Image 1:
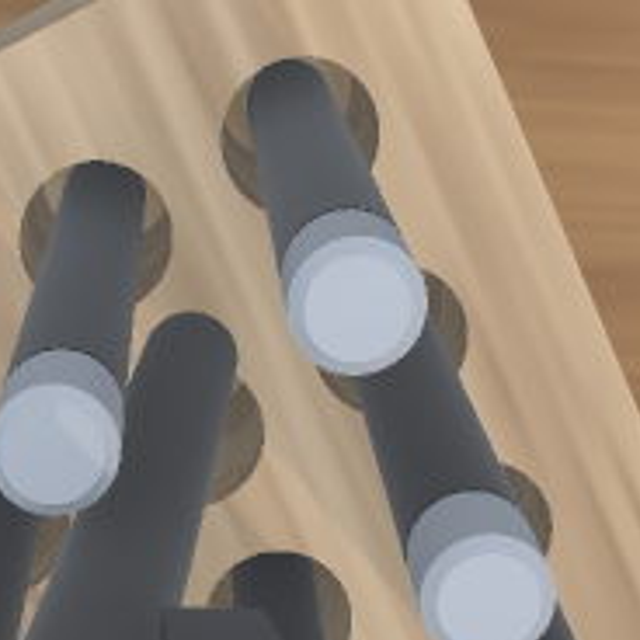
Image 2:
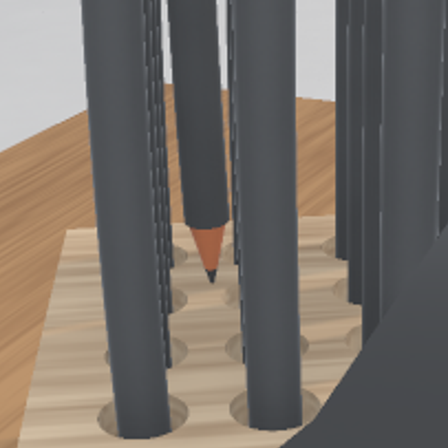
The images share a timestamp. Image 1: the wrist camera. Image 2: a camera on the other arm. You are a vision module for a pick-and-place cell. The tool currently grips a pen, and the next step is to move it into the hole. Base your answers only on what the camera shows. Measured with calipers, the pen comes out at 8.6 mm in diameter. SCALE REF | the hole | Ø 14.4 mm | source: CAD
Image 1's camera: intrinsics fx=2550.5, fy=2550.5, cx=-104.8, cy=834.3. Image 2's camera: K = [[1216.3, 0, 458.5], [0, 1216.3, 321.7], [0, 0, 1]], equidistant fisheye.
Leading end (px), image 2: (212, 282)
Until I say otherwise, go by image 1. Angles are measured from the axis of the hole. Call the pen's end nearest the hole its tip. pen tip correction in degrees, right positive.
-4
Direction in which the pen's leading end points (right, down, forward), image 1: [0.17, -0.37, 0.91]
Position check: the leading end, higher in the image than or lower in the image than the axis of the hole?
Higher
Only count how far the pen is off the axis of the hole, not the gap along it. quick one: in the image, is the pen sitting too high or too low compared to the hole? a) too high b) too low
a
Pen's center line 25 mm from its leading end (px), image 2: (202, 159)
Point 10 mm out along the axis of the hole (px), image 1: (189, 459)
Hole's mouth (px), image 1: (189, 435)
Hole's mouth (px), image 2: (260, 295)
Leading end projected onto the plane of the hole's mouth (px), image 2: (212, 286)
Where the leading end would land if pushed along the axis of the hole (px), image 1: (198, 329)
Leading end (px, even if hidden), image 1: (198, 331)
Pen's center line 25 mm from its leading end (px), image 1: (181, 387)
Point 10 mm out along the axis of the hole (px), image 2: (258, 245)
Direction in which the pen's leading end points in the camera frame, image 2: [-0.02, 0.87, 0.50]
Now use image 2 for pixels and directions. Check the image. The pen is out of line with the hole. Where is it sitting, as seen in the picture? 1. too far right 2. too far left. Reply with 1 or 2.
2
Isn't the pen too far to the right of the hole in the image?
No
